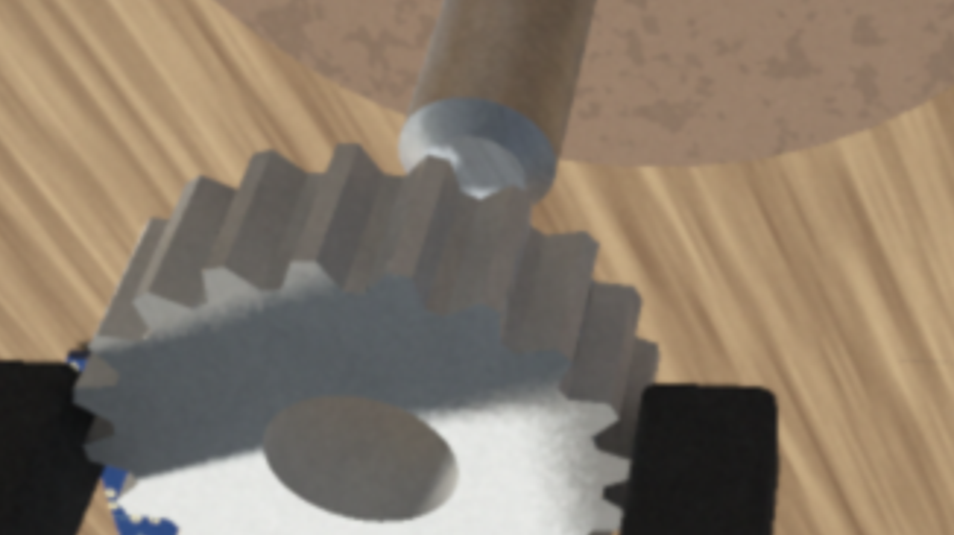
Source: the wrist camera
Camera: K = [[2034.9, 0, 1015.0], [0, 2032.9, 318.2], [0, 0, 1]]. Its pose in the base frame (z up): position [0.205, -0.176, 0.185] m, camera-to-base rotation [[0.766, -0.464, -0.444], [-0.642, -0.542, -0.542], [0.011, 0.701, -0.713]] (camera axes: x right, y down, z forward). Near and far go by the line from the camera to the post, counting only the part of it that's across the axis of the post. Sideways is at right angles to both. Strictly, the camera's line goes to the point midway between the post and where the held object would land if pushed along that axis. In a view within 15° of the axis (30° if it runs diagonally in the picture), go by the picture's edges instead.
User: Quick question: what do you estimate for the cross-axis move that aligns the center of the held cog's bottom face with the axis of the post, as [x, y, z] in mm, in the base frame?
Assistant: [-2.4, -3.3, 0.0]
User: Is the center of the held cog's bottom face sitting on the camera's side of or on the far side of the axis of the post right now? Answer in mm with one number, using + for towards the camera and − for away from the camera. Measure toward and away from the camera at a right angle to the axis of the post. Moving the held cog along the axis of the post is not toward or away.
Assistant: 3.7
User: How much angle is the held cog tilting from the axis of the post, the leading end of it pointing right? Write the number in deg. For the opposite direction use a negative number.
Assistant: 1
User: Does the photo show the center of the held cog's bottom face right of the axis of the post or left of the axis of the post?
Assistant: Left
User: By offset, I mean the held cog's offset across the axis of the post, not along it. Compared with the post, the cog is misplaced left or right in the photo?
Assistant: Left
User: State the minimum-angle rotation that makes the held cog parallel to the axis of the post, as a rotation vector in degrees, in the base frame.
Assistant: [1, 1, 0]
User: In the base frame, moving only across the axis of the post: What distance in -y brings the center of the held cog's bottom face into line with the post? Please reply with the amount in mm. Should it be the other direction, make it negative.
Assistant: 3.3
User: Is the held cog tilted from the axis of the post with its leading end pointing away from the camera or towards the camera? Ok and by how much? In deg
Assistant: Towards, 1°
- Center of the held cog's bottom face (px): (399, 342)
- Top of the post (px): (473, 175)
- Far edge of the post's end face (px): (462, 211)
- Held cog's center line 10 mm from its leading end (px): (363, 456)
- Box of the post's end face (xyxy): [420, 135, 525, 214]
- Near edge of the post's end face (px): (483, 138)
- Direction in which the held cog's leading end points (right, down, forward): [0.01, -0.70, 0.71]
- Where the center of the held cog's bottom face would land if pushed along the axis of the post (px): (459, 133)
